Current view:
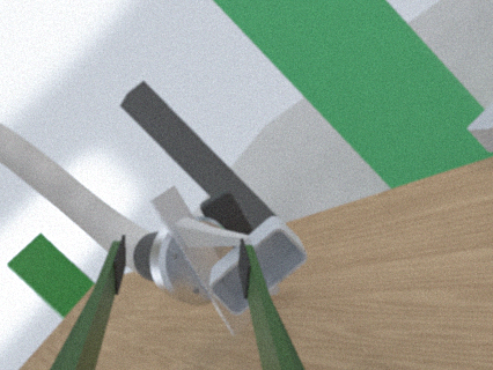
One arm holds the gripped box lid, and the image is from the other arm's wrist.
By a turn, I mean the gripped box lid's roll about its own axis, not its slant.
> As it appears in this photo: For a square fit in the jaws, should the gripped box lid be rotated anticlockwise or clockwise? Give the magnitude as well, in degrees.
13.4° clockwise
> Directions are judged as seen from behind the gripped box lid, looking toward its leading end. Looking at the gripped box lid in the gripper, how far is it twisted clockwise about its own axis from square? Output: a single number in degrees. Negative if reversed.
13.4
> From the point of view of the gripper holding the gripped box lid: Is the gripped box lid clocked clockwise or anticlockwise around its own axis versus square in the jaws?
Clockwise
